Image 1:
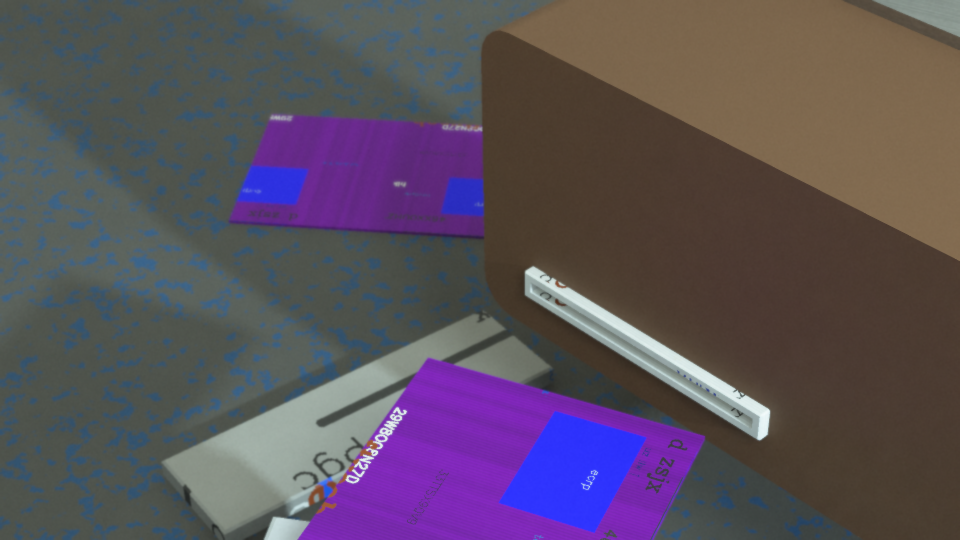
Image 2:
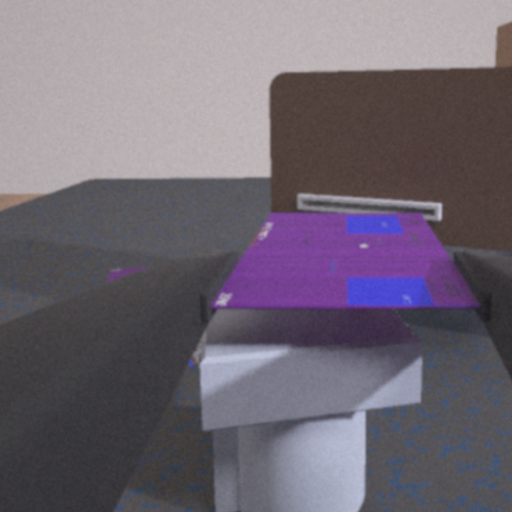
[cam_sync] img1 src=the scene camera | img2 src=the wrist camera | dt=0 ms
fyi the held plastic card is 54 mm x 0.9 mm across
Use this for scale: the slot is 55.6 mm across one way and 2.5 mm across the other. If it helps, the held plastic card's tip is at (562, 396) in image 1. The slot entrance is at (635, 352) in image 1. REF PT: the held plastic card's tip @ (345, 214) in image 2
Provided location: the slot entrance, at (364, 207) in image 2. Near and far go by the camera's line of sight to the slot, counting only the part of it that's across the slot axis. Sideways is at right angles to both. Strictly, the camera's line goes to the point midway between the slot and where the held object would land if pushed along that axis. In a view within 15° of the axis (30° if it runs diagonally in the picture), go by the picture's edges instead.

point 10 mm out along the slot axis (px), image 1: (599, 377)
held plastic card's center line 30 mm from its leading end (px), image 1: (494, 507)
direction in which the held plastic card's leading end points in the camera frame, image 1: [0.42, -0.58, 0.70]
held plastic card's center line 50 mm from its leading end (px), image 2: (345, 255)
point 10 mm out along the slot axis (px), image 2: (355, 211)
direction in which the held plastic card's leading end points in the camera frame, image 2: [0.00, -0.18, 0.98]
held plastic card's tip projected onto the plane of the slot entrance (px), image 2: (363, 205)
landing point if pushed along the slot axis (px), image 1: (634, 348)

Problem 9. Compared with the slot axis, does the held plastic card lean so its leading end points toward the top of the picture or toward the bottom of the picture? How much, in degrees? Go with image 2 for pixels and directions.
up, 11°

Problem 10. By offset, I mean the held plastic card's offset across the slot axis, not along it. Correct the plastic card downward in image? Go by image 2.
Yes

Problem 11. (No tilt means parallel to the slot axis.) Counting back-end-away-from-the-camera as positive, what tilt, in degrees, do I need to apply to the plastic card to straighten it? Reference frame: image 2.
19 degrees

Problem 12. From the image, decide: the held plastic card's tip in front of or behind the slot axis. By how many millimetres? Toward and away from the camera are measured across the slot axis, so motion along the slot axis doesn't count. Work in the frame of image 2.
0.0 mm

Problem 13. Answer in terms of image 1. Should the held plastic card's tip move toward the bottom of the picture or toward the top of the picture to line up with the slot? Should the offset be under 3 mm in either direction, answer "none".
none

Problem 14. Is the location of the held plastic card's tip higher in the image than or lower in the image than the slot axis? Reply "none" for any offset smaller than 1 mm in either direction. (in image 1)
none
